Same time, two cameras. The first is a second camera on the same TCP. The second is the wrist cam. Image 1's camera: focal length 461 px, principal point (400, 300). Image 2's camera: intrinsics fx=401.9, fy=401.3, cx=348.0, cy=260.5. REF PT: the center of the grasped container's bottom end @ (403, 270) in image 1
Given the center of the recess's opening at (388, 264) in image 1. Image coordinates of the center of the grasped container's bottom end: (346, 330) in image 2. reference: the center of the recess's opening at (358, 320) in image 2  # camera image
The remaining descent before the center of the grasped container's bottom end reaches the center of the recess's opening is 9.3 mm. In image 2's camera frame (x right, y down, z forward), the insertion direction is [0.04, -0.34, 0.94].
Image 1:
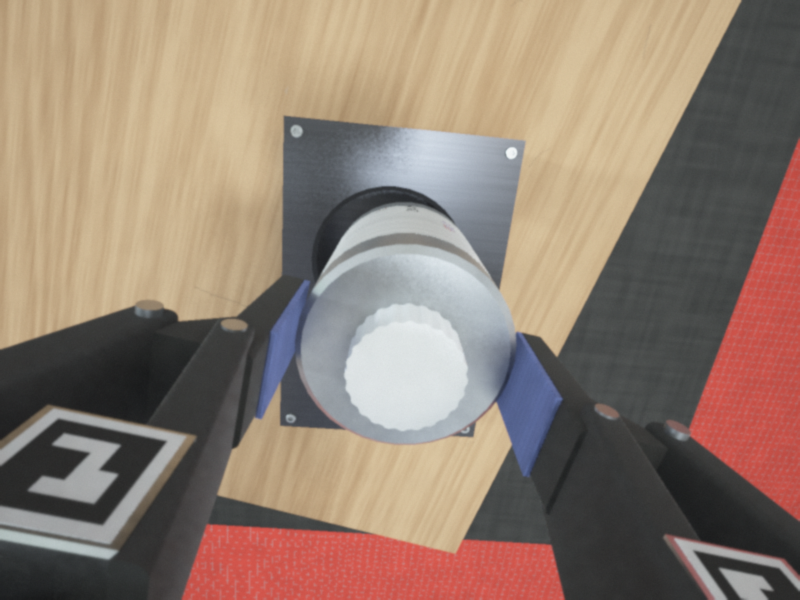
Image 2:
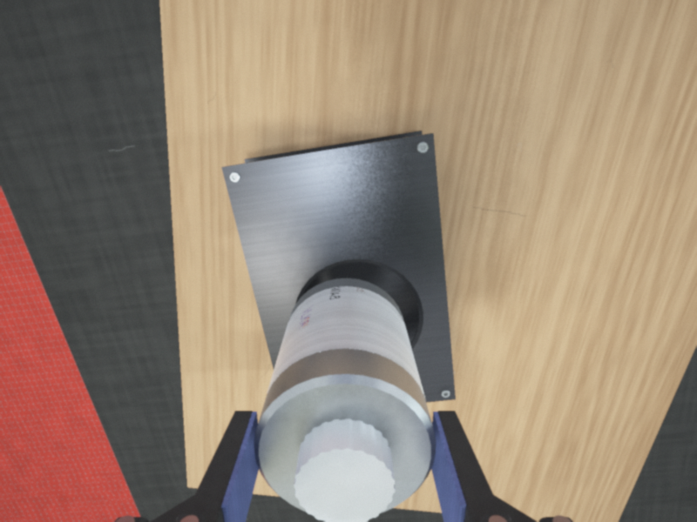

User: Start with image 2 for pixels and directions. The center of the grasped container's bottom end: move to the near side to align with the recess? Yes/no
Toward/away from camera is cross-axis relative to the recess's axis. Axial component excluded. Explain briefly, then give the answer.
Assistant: Image 2: leading end at (346, 330), recess at (358, 320)
Image 1: leading end at (403, 270), recess at (388, 264)
Let g be the gap along the axis, d the offset away from image 2's camera, and s the offset to the right in image 2
s ≈ -6.0 mm
In image 2 it looks 5.4 mm out along the axis: 0.47 g + 0.88 d + 0.03 s = 5.4
In image 1 it looks 3.1 mm out along the axis: 0.26 g - 0.91 d - 0.32 s = 3.1
Solving: g = 9.3 mm, d = 1.4 mm
Answer: yes

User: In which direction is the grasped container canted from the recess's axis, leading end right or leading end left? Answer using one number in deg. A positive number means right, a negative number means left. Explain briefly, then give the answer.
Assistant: Leading end at (346, 330)
50 mm back along its center line: (345, 392)
If it were straight, that would be at (341, 392)
The difference has a component of 4.4 px right
At about 2.51 px/mm, that's 4.4 / 2.51 = 1.8 mm
Its tail end leans asin(1.8 / 50) = 2° that way, so its leading end points left
Answer: -2
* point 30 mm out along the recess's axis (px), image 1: (389, 284)
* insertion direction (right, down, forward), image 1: [-0.04, -0.33, 0.94]
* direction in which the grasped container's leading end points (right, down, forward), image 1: [0.00, -0.33, 0.94]
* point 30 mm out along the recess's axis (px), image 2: (357, 350)
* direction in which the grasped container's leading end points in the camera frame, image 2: [0.00, -0.33, 0.94]
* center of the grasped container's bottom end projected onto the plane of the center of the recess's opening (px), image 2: (346, 321)
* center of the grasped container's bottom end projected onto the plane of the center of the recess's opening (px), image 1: (402, 265)
